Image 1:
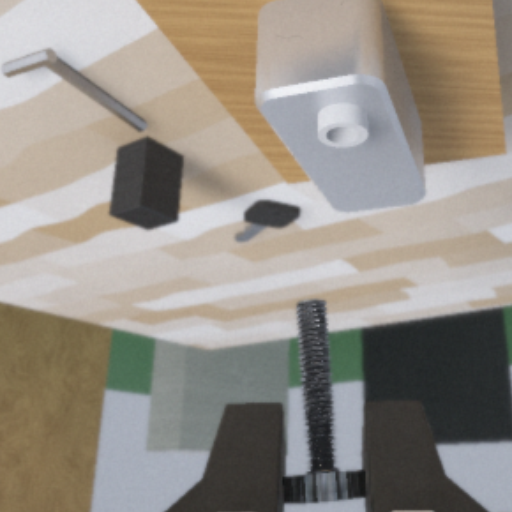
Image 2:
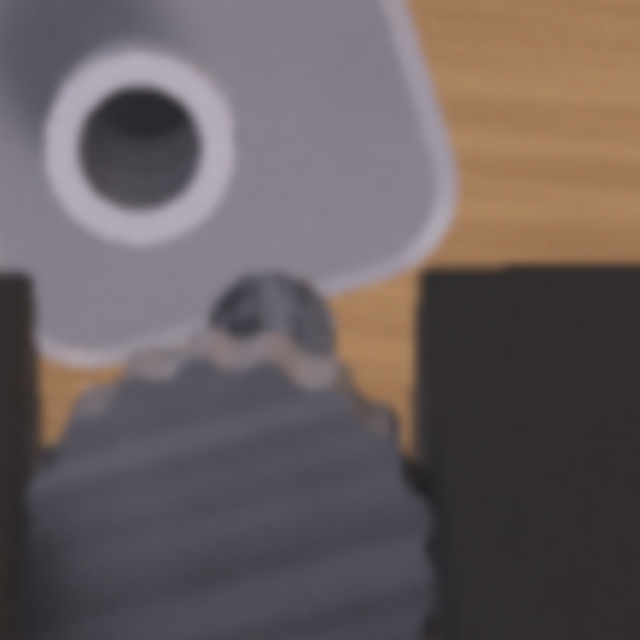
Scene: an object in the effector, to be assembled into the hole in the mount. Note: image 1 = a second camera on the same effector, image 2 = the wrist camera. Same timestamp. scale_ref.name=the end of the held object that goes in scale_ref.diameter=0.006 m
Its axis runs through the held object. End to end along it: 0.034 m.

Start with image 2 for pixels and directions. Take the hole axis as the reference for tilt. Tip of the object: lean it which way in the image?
Left

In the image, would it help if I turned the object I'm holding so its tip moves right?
No

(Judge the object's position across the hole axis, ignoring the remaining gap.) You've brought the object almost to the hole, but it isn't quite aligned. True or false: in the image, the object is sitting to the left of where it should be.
False

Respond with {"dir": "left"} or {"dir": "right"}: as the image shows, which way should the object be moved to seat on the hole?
{"dir": "left"}

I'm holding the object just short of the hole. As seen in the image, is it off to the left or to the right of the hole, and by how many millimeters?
To the right, 7 mm

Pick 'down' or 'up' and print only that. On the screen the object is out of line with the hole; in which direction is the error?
down

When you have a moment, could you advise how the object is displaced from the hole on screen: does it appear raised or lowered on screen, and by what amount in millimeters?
Lowered, 1 mm

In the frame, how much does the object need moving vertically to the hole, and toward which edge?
1 mm, toward the top edge
